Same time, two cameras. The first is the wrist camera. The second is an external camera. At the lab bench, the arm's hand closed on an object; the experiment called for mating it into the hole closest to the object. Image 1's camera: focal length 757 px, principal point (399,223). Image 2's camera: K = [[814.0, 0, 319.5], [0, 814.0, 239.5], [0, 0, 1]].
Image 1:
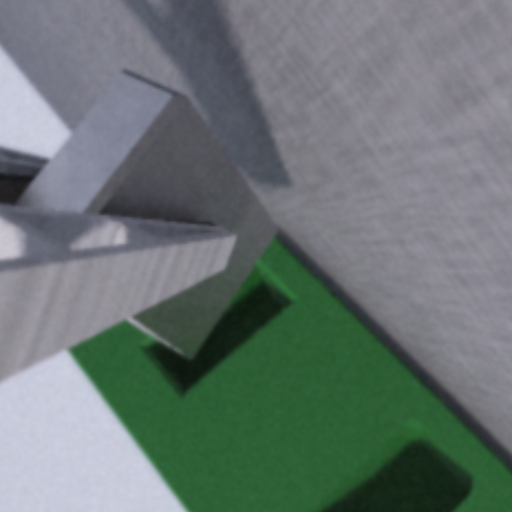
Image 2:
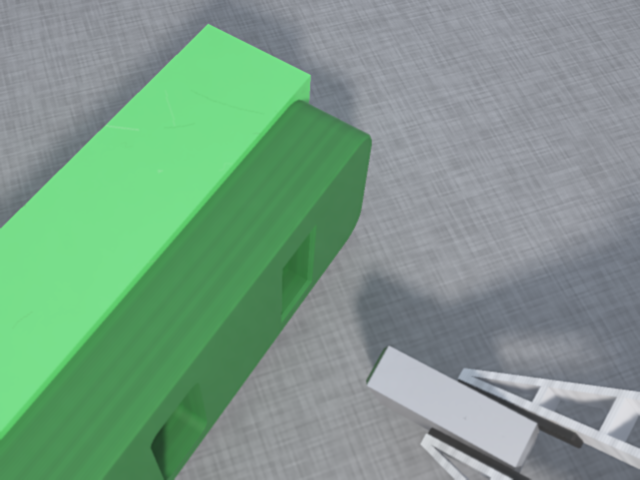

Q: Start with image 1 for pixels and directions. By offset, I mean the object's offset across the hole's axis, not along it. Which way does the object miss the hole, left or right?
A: right

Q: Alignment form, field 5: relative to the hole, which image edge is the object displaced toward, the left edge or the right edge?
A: Right edge

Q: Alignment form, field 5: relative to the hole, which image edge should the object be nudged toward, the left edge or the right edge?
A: Left edge

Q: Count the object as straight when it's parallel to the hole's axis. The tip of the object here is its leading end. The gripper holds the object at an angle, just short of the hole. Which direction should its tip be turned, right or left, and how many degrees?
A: Left, 4 degrees

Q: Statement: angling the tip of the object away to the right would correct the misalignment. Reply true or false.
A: false

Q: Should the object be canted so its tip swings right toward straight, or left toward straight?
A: Left

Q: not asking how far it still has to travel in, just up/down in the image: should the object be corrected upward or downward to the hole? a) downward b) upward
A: b

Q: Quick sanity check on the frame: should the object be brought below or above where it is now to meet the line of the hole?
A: Above

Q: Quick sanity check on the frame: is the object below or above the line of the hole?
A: Below

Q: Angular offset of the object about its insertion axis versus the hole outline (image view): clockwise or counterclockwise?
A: counterclockwise

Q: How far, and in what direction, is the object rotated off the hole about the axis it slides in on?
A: 16 degrees counterclockwise

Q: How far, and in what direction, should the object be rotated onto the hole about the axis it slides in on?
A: 16 degrees clockwise

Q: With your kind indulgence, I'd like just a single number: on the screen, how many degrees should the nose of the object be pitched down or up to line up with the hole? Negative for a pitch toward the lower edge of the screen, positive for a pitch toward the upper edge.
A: -5°
